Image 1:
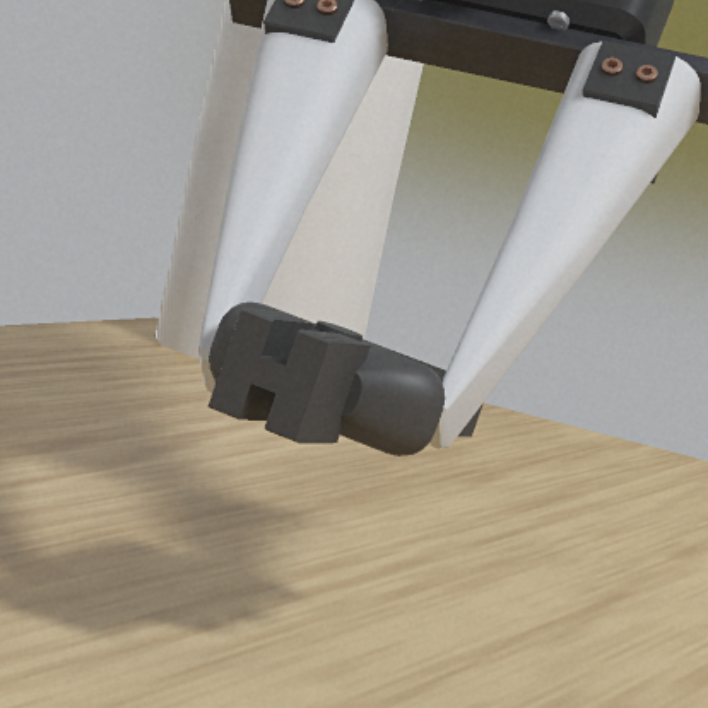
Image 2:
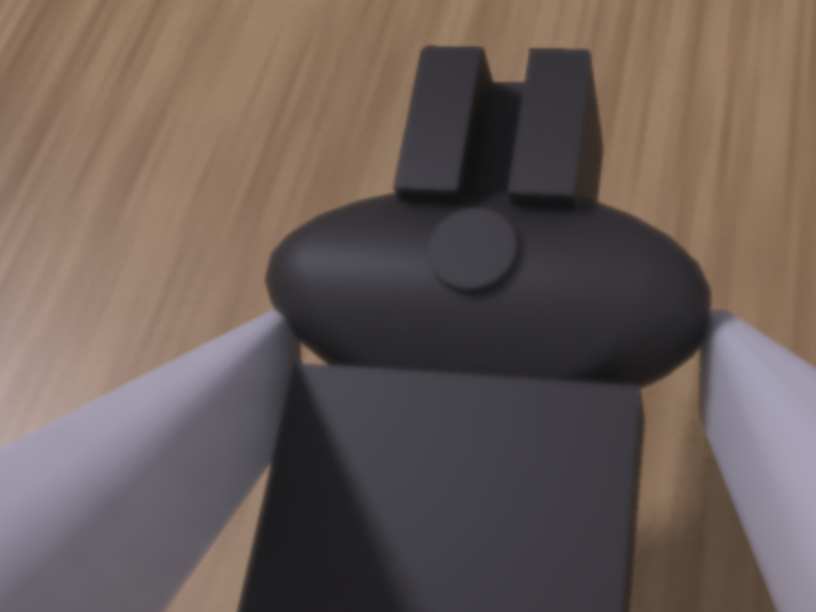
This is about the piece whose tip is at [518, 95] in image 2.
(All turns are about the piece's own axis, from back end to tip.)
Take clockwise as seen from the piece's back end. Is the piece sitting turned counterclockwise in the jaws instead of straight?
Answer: yes
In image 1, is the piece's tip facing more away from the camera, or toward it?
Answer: toward
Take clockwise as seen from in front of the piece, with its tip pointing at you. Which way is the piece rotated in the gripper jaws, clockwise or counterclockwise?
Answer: clockwise
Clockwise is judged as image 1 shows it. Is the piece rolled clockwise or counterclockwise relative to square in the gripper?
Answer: clockwise
